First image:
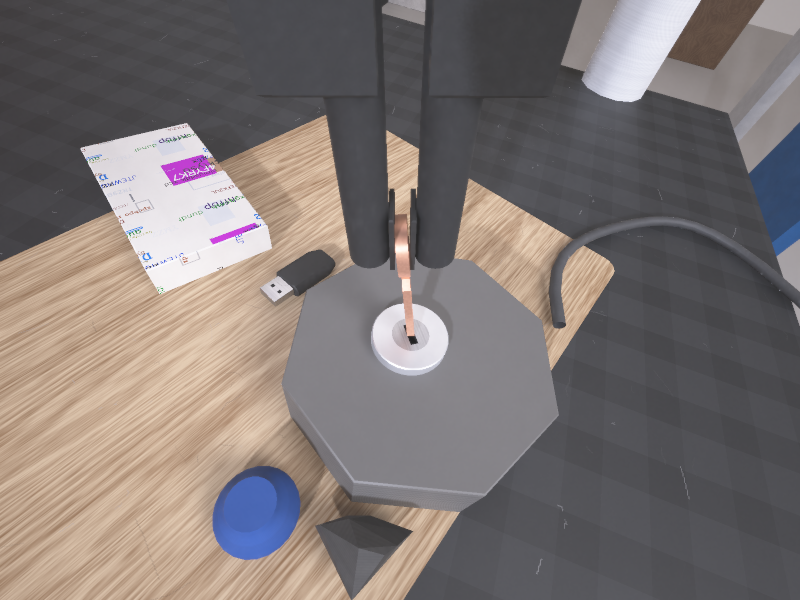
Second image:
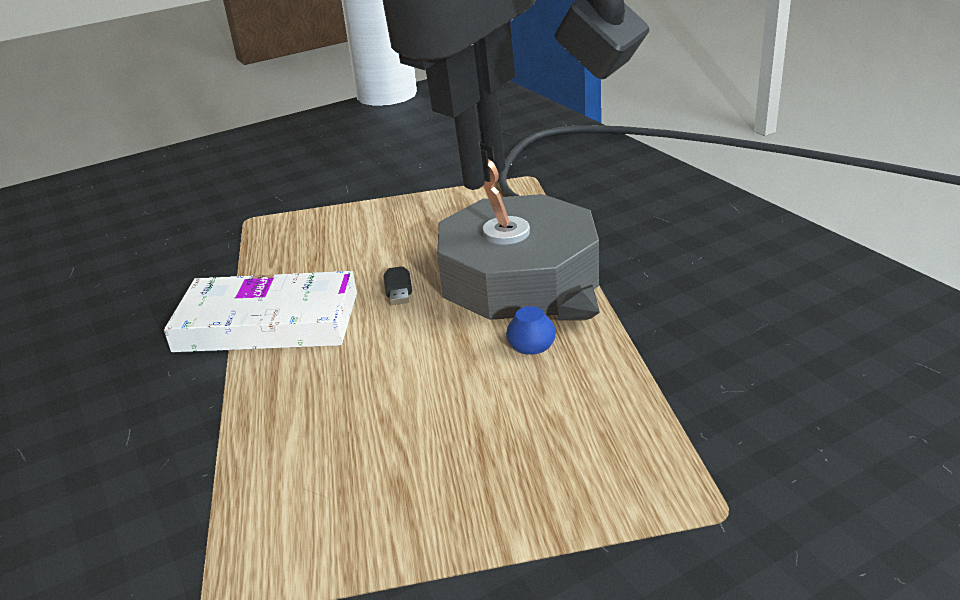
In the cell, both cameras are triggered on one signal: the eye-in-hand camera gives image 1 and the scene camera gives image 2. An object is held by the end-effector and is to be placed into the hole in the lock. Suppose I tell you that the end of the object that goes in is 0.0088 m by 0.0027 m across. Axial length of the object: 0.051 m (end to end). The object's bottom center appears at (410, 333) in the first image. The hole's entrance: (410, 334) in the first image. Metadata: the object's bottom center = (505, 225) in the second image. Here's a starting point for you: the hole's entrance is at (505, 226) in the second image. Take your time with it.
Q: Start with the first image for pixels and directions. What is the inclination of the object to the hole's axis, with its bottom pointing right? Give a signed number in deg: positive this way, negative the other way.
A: +14
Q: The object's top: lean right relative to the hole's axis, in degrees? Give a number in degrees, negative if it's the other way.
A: -14
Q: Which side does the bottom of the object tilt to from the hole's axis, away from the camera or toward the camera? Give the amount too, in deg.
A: toward, 7°
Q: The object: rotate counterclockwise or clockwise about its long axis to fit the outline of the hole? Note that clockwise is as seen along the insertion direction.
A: counterclockwise
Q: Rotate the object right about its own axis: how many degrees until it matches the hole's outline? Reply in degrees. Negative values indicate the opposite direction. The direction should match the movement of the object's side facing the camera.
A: +19
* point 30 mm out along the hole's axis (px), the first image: (424, 287)
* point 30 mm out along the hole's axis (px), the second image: (502, 184)
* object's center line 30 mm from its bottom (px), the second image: (490, 186)
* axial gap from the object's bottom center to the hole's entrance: 0.7 mm
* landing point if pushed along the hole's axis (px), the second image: (505, 226)
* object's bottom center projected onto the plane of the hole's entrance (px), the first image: (410, 334)
